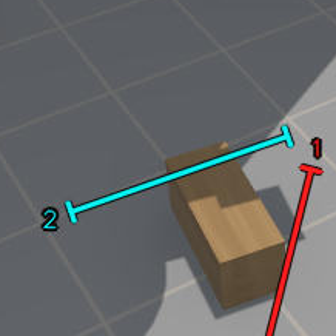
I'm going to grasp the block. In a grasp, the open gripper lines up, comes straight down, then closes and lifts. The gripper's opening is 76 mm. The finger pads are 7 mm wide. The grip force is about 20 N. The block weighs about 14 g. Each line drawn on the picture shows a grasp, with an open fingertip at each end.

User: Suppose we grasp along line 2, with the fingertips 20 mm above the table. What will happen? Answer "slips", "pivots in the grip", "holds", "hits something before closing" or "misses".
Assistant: holds
